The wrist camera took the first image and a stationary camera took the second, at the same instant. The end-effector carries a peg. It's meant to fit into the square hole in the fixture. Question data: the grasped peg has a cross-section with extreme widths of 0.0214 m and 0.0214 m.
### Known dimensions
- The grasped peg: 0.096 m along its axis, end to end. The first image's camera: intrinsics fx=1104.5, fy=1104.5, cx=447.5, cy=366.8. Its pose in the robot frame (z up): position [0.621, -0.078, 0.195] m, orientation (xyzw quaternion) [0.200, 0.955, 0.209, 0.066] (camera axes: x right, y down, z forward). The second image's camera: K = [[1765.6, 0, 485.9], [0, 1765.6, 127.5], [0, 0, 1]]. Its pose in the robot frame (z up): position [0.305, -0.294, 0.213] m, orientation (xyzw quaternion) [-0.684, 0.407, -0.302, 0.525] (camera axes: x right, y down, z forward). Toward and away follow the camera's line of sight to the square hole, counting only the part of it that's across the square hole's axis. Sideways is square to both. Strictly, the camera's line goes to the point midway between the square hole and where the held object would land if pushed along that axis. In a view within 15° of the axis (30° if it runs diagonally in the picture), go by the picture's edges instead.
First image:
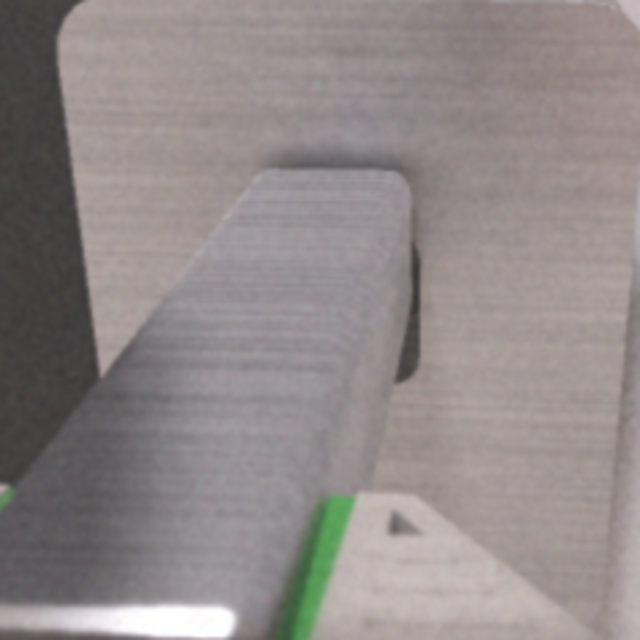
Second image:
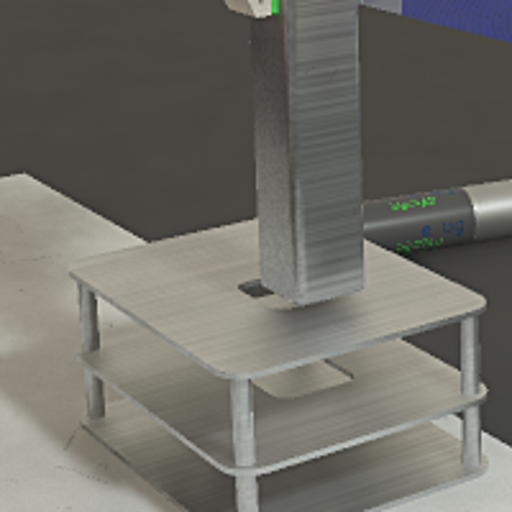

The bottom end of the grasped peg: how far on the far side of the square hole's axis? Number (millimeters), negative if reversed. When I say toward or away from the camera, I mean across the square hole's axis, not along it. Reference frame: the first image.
-10.5

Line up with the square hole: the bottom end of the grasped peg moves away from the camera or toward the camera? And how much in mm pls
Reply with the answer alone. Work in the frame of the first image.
away, 10.5 mm

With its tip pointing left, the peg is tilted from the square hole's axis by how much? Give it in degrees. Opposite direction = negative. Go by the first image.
0

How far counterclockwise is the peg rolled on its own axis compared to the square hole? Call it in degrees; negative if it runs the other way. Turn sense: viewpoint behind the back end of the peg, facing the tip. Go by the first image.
1
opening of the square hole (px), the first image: [336, 308]
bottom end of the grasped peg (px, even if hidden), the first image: [334, 243]
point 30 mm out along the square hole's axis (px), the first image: [302, 402]
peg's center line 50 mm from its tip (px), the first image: [260, 410]
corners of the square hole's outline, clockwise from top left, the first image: [247, 225], [419, 229], [419, 385], [257, 381]
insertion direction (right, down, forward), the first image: [0.04, -0.43, 0.90]
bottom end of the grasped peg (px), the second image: [312, 287]
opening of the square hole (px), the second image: [294, 288]
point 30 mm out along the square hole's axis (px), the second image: [289, 180]
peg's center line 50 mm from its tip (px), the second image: [306, 102]
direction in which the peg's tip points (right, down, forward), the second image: [0.01, 0.96, 0.26]
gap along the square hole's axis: 3.5 mm
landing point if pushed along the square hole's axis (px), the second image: [313, 300]
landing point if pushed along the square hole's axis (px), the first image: [337, 235]
